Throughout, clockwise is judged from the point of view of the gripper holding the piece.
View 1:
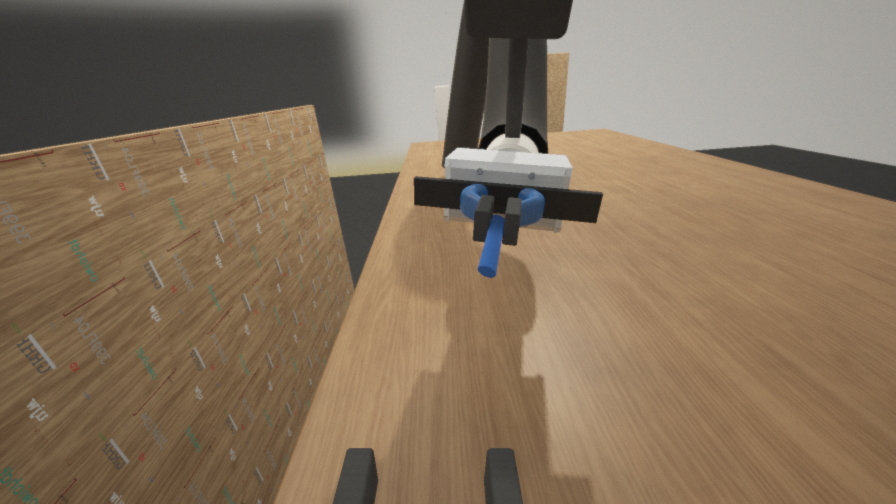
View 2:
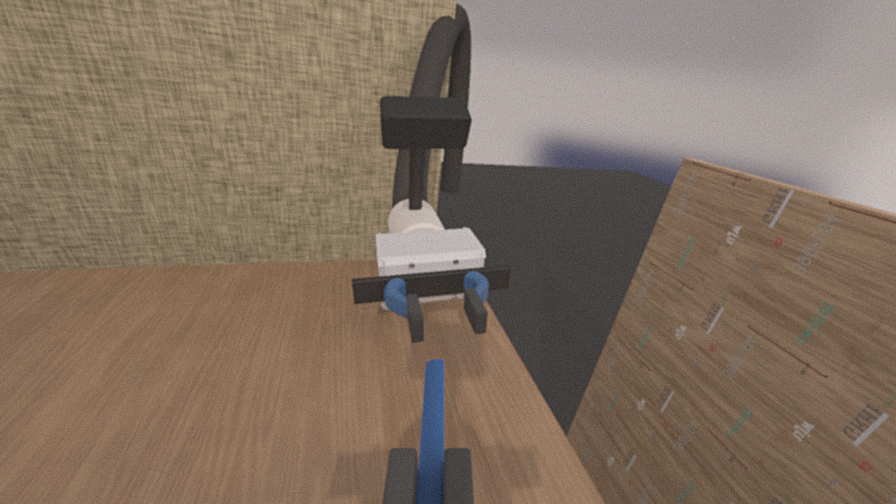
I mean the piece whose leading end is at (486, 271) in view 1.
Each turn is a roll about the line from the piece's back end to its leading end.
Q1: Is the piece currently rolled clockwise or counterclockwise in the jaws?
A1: counterclockwise
